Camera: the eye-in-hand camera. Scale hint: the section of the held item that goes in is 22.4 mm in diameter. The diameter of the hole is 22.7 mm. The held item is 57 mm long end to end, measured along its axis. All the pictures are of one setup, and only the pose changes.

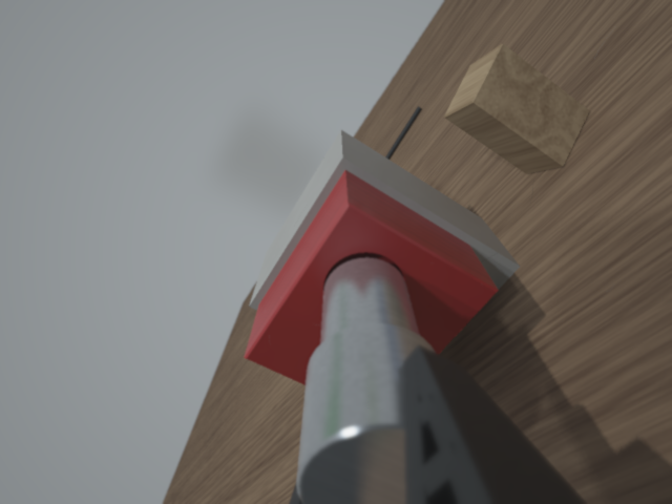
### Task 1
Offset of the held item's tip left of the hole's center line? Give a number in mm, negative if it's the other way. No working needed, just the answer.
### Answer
0.0
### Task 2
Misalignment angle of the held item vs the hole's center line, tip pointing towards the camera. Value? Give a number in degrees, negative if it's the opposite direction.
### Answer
0
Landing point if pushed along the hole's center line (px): (364, 288)
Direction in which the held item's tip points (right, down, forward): [0.01, -0.46, 0.89]

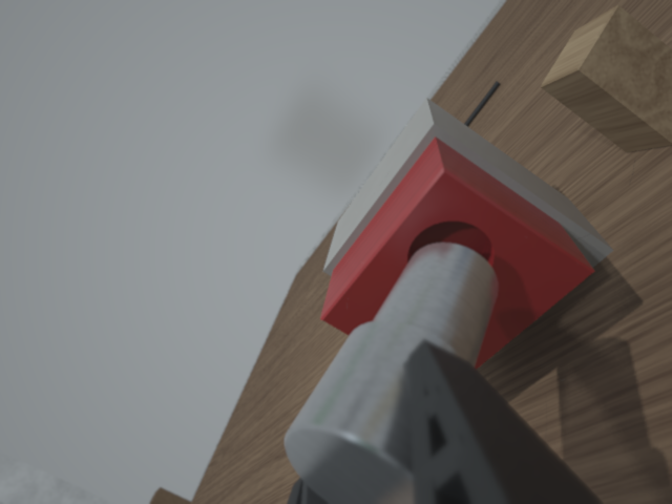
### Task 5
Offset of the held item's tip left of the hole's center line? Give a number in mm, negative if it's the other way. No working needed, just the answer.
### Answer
0.0
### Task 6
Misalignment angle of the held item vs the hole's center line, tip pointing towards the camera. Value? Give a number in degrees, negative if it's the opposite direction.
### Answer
+1
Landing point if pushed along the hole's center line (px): (449, 259)
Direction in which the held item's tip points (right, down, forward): [0.46, -0.54, 0.70]

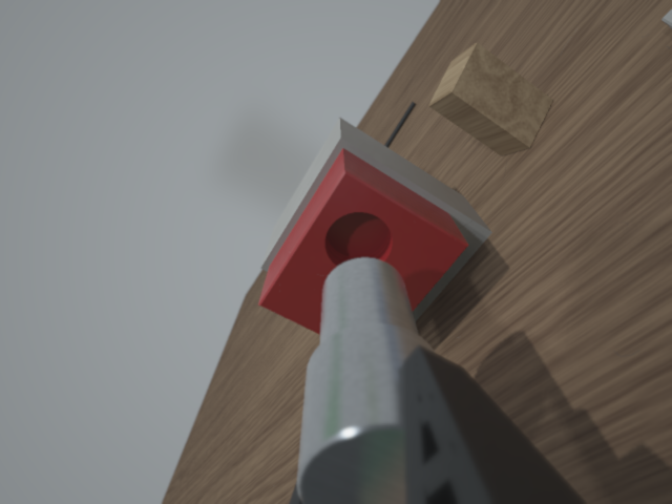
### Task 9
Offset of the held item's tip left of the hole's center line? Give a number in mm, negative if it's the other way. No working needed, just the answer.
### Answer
0.0
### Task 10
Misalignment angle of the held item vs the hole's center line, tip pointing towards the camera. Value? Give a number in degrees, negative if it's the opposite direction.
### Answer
0
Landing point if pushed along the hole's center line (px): (358, 243)
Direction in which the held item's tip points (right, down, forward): [0.00, -0.46, 0.89]

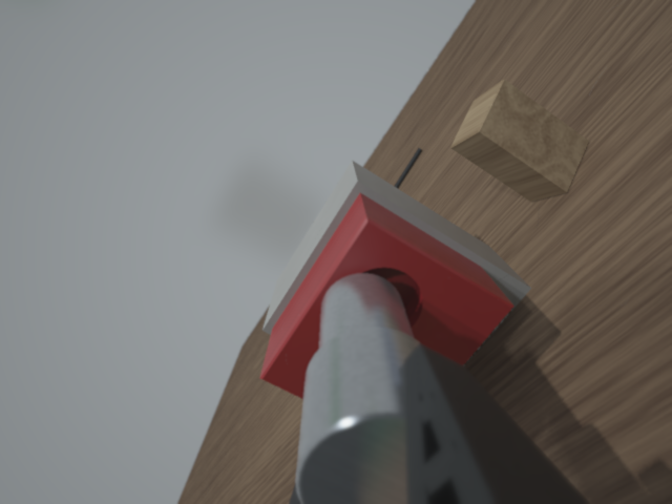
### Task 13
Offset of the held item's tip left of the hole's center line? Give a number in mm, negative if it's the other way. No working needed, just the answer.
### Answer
+5.8
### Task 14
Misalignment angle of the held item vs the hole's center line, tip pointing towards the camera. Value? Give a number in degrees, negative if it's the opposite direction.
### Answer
0
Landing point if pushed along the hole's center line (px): (361, 306)
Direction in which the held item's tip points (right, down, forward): [0.00, -0.36, 0.93]

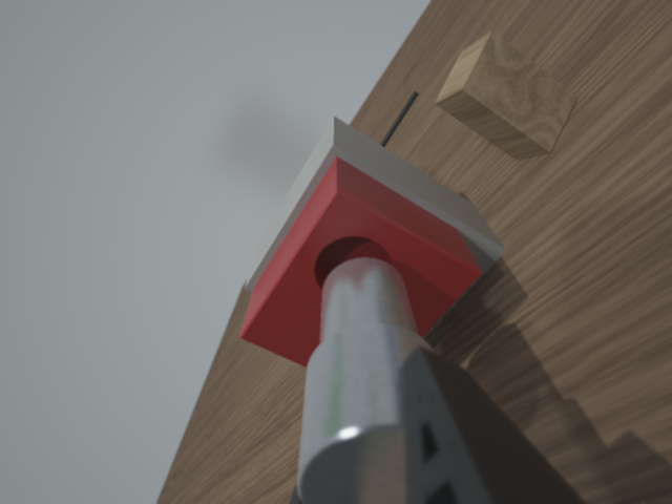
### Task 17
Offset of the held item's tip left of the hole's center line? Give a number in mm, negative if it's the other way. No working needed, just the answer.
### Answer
-2.4
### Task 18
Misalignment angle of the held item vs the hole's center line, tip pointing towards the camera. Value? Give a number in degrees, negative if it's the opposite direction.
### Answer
-2
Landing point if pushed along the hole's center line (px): (362, 276)
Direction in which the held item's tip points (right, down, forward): [0.00, -0.46, 0.89]

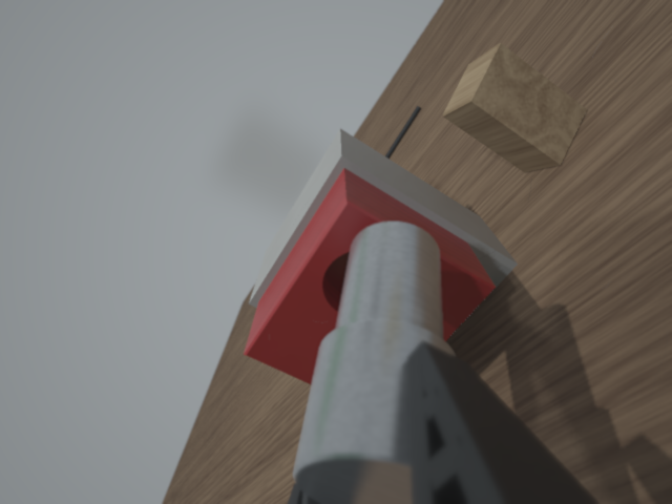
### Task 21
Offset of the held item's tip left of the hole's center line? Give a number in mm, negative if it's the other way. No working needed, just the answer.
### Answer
-9.9
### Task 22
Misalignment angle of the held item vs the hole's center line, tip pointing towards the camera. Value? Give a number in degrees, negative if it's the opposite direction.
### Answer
+14
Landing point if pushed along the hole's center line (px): (392, 243)
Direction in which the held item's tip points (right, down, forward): [0.15, -0.67, 0.72]

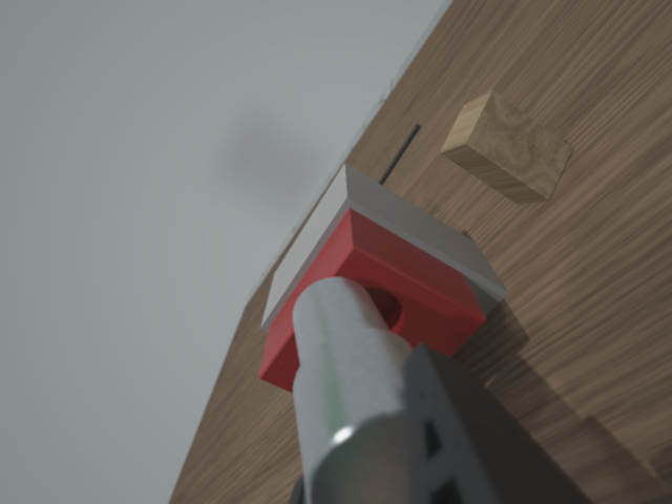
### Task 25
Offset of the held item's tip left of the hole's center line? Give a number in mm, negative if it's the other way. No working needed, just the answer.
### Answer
+10.1
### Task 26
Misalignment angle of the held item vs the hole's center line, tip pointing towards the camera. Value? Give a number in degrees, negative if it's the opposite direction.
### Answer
-7
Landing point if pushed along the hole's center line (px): (332, 292)
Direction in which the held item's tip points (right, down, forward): [-0.18, -0.34, 0.92]

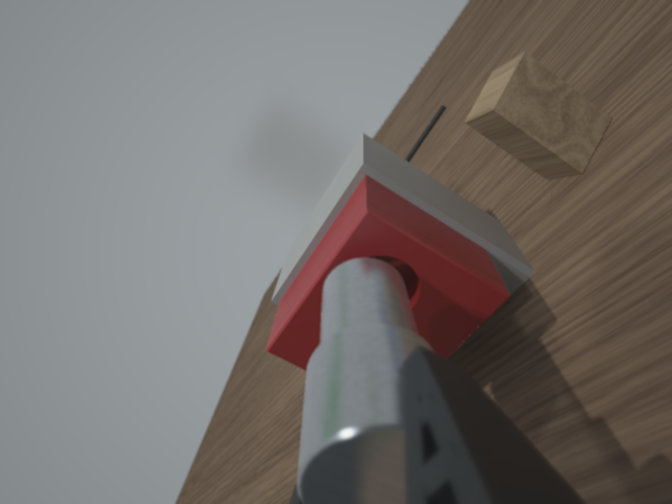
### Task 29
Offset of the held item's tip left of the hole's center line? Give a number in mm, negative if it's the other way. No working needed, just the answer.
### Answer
+4.8
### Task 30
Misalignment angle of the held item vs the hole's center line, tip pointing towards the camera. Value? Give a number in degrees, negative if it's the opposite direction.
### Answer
-1
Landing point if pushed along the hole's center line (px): (363, 279)
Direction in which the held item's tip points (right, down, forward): [0.00, -0.46, 0.89]
